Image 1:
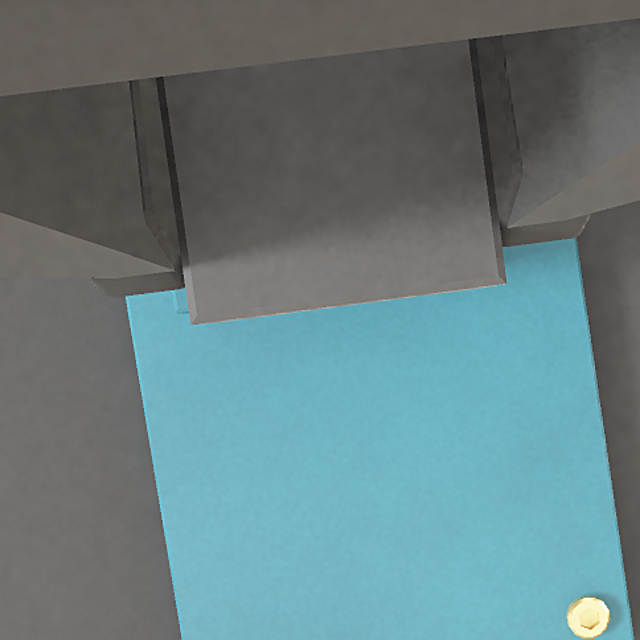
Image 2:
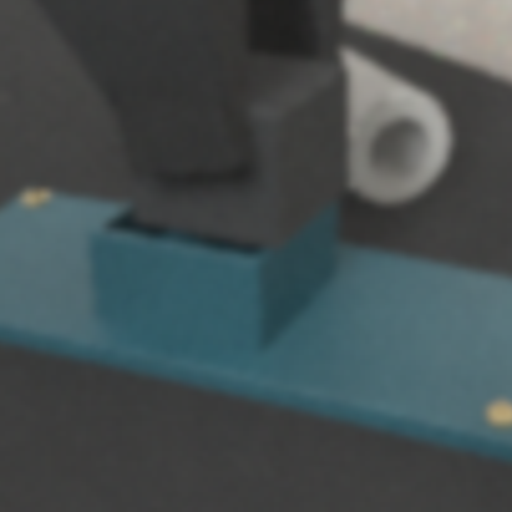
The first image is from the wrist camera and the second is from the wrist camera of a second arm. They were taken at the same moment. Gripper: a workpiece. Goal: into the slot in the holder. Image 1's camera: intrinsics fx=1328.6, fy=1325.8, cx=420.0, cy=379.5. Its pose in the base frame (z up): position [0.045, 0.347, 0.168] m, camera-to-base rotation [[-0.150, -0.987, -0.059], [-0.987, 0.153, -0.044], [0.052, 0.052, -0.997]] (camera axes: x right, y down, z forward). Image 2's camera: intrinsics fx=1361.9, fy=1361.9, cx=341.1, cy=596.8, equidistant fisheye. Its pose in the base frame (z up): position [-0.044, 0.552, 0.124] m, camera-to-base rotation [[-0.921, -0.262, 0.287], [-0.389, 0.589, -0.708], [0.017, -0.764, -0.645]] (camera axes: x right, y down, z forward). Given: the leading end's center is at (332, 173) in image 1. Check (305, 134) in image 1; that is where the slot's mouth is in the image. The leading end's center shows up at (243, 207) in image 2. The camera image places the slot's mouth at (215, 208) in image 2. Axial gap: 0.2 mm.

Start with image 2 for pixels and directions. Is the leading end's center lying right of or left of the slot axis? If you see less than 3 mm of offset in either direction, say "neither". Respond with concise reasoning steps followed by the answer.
Leading end at (243, 207), slot at (215, 208)
Gap along the axis ≈ 0.2 mm
Pushed straight in, it lands at (243, 208)
Its miss has a component of 27.6 px right
Scale that way ≈ 5.5 px/mm
Offset = 27.6 / 5.5 = 5.0 mm
Answer: right
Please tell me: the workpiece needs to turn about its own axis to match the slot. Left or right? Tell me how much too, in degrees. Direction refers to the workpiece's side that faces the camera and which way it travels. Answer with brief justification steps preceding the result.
Across its leading end, its midline runs from (178, 195) to (311, 220)
Matched to the slot, that would run from (177, 196) to (312, 219)
So it's rolled about 1° left
Answer: 1 degree right
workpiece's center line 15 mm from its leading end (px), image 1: (329, 157)
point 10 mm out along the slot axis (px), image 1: (302, 121)
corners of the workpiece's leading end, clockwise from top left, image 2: (140, 223), (213, 170), (342, 193), (277, 250)
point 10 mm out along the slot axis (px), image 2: (214, 158)
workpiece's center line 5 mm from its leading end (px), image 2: (242, 182)
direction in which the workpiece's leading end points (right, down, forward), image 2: [-0.02, 0.76, 0.64]
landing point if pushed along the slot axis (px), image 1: (332, 173)
